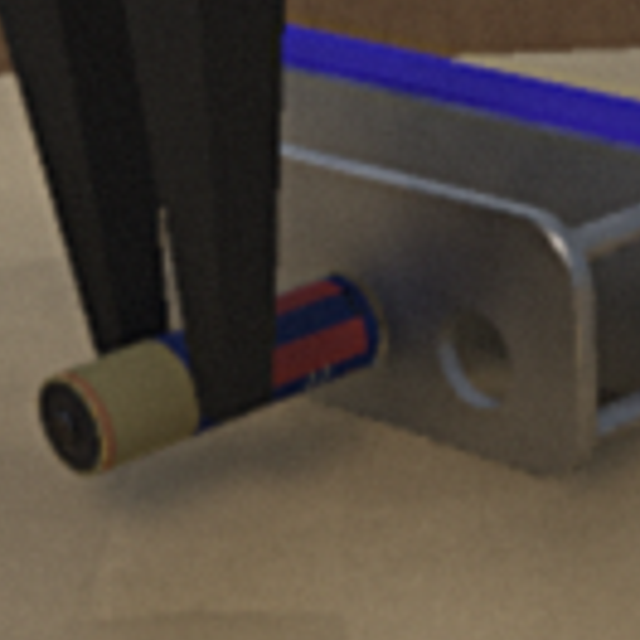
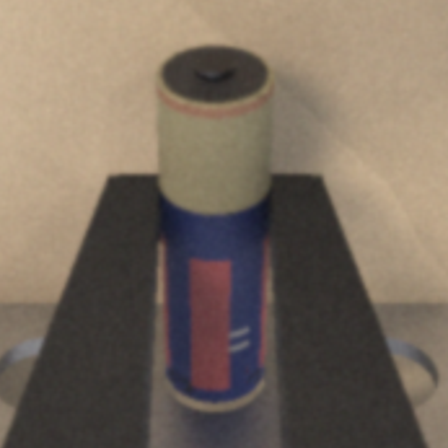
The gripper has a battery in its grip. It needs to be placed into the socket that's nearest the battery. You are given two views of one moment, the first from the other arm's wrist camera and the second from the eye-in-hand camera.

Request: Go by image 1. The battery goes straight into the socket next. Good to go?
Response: Yes. It's lined up and straight, so guide it straight in.
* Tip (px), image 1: (347, 322)
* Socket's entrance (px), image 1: (352, 320)
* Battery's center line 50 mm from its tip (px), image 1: (69, 427)
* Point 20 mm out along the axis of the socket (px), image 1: (248, 359)
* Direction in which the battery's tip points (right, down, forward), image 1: [0.63, -0.40, 0.67]
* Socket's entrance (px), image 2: (215, 373)
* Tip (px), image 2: (214, 368)
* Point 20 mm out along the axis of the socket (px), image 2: (214, 269)
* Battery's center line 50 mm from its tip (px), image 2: (214, 72)
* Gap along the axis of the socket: 1.0 mm
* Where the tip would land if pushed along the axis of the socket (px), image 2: (214, 373)
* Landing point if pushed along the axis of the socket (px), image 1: (352, 320)
